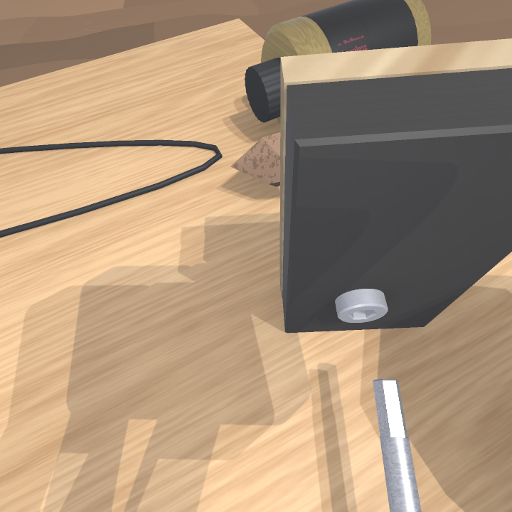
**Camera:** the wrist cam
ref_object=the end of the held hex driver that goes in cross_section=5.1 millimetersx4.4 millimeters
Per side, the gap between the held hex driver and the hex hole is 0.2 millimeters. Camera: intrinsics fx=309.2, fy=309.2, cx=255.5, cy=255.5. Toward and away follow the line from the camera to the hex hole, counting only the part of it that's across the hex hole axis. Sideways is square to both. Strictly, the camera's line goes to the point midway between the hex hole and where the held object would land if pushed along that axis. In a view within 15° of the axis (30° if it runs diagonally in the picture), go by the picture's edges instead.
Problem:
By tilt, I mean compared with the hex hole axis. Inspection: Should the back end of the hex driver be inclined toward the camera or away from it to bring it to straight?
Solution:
The back end should be inclined 4.3° toward the camera.
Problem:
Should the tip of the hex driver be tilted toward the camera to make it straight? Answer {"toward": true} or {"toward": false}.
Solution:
{"toward": false}
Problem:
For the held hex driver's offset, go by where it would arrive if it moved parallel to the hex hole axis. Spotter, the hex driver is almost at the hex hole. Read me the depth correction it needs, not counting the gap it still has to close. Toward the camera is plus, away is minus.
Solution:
+2.0 mm
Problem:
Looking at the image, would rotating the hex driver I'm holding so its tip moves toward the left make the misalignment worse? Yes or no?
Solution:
No
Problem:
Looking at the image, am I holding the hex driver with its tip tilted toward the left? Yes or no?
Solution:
No
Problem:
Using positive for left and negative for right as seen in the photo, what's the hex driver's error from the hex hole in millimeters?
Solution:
-1.5 mm
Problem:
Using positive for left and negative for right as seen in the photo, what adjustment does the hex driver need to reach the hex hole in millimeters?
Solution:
+1.5 mm
